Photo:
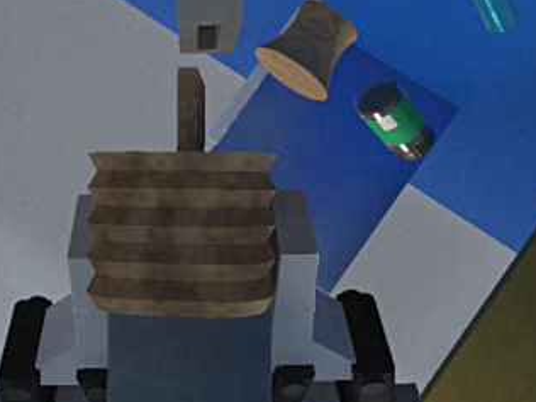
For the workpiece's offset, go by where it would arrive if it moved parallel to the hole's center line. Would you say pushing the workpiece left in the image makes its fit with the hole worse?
Yes
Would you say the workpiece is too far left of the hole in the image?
Yes
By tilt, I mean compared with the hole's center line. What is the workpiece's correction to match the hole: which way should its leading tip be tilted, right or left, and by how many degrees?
Left, 2 degrees
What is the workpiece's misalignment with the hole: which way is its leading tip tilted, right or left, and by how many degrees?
Right, 2 degrees
